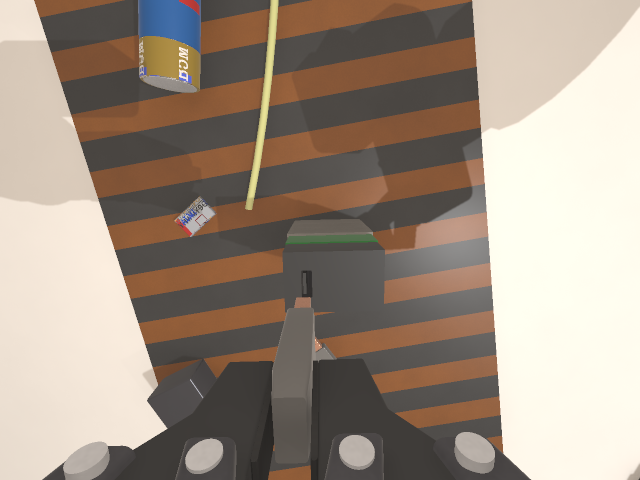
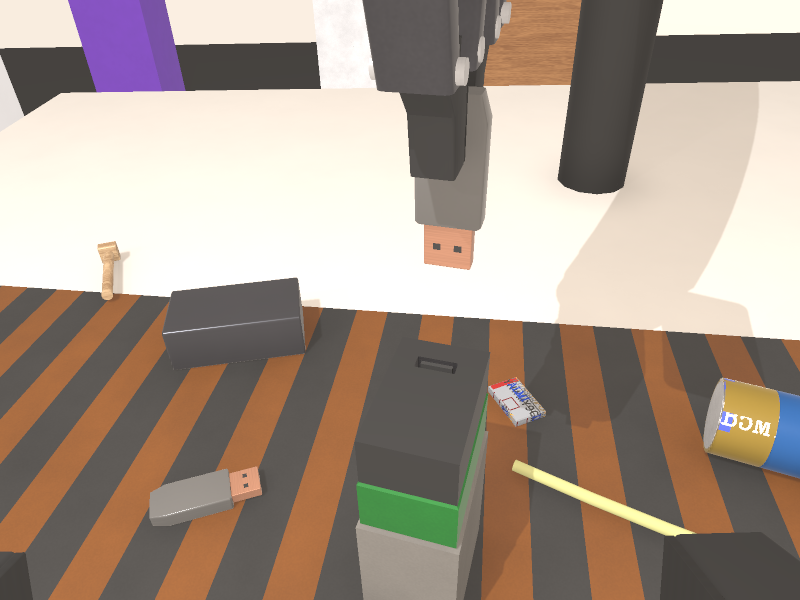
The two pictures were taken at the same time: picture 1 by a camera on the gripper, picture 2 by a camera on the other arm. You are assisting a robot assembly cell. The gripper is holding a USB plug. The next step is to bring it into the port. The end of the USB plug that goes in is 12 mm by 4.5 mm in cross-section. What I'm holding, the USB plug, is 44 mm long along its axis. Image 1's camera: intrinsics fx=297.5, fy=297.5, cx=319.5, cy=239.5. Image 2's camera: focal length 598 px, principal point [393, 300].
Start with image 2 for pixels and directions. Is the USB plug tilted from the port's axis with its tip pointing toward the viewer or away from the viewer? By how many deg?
0°
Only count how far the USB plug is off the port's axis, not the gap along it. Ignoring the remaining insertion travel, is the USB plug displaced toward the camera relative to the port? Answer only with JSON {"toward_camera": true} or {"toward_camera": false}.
{"toward_camera": true}
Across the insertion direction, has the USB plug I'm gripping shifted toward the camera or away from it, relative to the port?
It has shifted toward the camera.
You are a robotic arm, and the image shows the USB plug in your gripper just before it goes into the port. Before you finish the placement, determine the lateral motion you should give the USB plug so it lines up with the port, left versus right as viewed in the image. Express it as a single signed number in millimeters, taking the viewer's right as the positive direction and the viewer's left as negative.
-2.7 mm
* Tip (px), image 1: [304, 315]
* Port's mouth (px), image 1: [306, 284]
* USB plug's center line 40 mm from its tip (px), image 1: [292, 414]
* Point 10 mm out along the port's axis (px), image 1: [305, 292]
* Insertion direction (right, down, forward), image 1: [-0.01, -0.20, 0.98]
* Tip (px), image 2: [448, 262]
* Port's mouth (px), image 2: [436, 365]
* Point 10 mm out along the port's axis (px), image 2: [436, 338]
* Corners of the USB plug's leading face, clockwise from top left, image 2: [428, 255], [473, 261], [469, 270], [423, 264]
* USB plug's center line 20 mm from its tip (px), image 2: [450, 191]
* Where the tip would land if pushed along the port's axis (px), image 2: [445, 368]
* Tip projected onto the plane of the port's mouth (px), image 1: [307, 277]
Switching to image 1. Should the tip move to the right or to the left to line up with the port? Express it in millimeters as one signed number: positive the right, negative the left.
-0.3
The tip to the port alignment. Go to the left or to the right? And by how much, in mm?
Left, 0.3 mm
